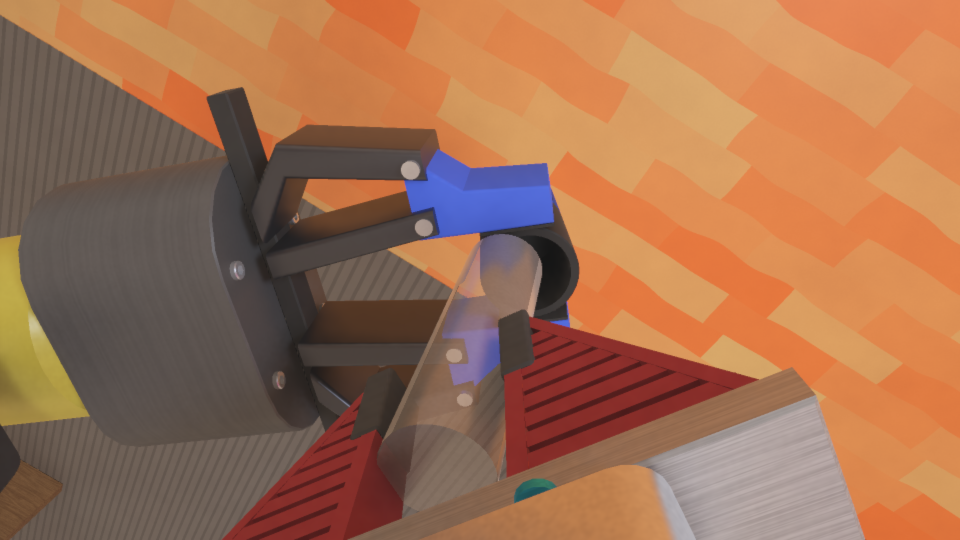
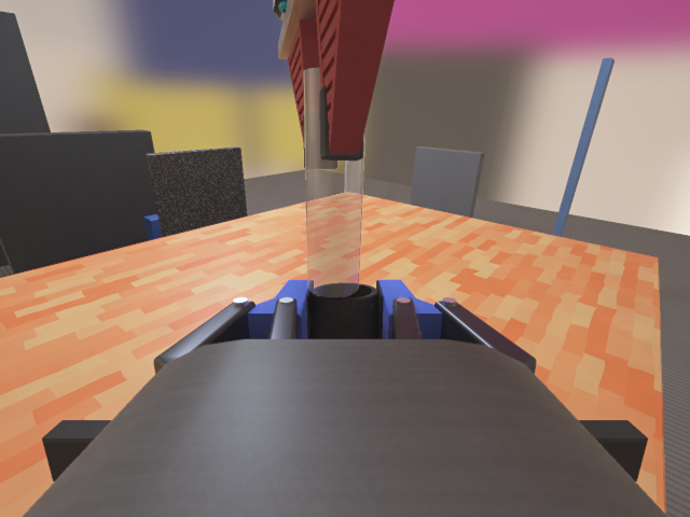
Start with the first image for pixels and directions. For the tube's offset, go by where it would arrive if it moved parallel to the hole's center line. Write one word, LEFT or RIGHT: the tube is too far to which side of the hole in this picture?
LEFT

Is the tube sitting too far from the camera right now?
No

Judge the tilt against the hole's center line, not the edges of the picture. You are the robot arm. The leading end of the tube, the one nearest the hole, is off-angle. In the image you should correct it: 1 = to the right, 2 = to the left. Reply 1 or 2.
2

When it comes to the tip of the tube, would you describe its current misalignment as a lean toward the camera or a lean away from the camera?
Toward

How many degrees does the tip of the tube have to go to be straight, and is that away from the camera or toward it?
2°, away from the camera

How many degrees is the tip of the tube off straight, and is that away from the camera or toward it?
2°, toward the camera
